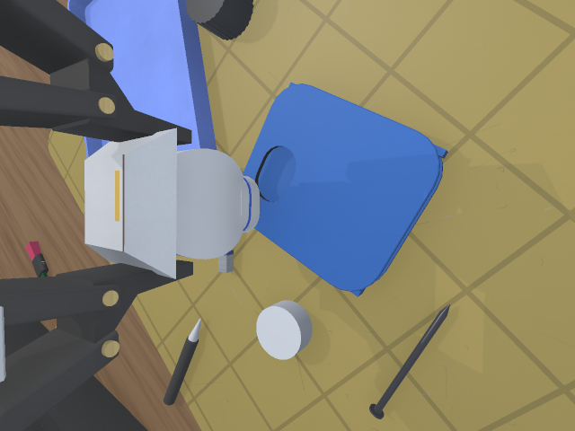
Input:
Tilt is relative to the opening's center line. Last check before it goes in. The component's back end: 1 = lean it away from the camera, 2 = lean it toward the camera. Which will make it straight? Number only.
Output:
2

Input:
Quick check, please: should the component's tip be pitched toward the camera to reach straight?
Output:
No

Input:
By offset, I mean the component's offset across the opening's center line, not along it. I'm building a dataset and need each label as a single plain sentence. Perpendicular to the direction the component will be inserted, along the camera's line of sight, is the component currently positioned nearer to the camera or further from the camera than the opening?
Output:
It is positioned further from the camera.

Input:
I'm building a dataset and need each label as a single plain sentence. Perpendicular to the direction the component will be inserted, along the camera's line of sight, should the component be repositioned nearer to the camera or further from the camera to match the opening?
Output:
It should be repositioned nearer to the camera.

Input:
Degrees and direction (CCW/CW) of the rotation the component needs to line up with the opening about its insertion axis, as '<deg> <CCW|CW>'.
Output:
28 CW

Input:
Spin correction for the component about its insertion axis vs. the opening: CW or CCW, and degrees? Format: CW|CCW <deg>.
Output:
CW 28

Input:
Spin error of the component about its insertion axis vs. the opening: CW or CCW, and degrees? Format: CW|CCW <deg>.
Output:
CCW 28

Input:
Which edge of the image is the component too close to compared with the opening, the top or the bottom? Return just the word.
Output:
bottom

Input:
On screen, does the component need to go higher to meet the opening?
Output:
Yes
